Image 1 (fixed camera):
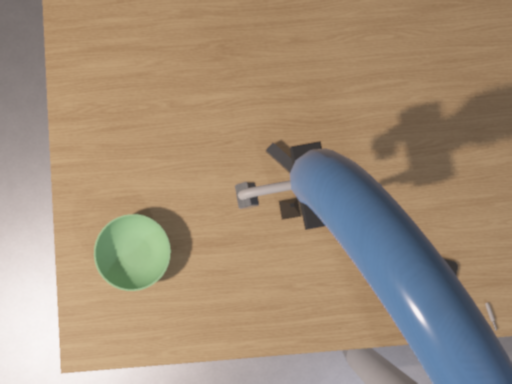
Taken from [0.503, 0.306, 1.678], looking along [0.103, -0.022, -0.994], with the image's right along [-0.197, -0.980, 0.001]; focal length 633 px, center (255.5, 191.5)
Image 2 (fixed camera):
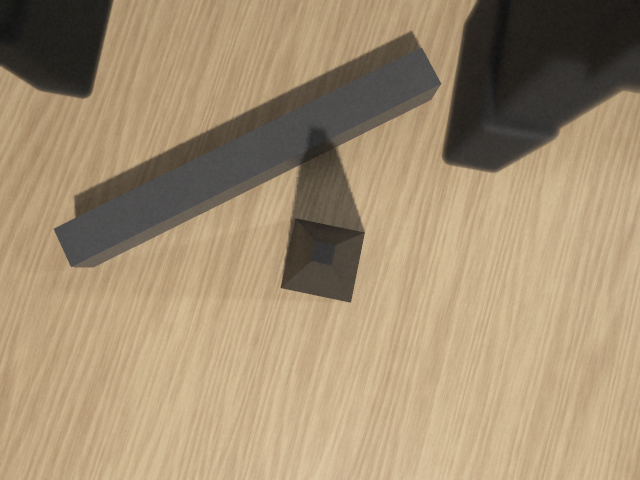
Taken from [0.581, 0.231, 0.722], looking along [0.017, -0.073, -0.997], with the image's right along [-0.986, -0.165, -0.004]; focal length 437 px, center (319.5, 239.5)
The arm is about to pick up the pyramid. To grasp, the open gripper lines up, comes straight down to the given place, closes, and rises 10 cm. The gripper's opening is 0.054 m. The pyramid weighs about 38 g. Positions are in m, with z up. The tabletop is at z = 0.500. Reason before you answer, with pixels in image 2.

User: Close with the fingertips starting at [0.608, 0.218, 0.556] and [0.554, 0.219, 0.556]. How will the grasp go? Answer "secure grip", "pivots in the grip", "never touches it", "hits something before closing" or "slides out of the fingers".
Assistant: Open fingertips: [256, 227] and [396, 252]
Their height above the table: 0.056 m
Way in: clear.
The fingers overlap it by 0.023 m from their tips.
Width at the pads: 0.014 m
Once gripped, the pads press on it about 10° from head-on.
Weight: about 38 g
Center of mass: [323, 258], 0.002 m horizontally from the middle of where it's gripped
The pads can hold that.
Answer: secure grip
